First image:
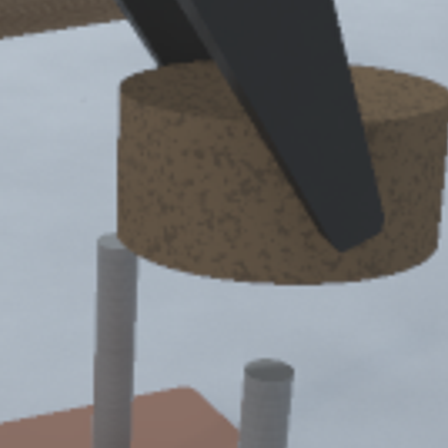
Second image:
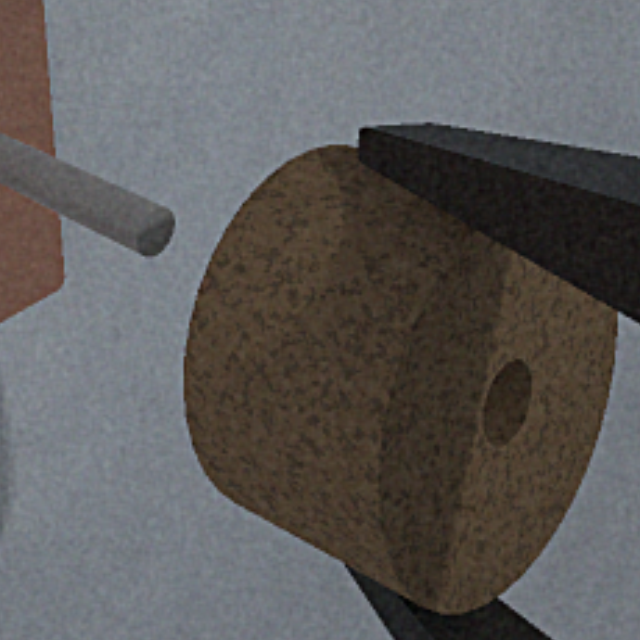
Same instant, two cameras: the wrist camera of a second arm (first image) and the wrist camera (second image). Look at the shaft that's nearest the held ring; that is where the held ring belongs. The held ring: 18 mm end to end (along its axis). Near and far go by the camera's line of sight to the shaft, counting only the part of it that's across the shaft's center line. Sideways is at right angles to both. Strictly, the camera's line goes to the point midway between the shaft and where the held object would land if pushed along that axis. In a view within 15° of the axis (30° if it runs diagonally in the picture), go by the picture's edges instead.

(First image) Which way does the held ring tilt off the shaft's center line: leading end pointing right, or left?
Right

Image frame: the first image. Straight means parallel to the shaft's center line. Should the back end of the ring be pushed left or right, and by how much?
Right, 2°

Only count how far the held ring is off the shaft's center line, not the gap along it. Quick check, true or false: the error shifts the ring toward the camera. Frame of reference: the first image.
True

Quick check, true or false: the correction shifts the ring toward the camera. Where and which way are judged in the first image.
False
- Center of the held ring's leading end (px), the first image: (274,236)
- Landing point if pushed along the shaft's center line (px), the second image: (146,247)
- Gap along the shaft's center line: 19.8 mm
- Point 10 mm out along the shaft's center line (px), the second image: (232,268)
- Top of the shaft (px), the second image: (156,232)
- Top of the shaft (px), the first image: (269,370)

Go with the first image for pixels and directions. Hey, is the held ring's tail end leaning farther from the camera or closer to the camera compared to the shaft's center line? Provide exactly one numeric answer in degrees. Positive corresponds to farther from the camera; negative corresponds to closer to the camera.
6
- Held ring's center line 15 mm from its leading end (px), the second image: (467,388)
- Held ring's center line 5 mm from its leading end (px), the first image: (277,196)
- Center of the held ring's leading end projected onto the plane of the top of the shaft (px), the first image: (262,377)

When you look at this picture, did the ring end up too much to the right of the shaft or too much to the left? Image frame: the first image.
left

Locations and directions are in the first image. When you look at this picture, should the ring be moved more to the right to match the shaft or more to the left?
right
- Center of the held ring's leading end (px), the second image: (306,327)
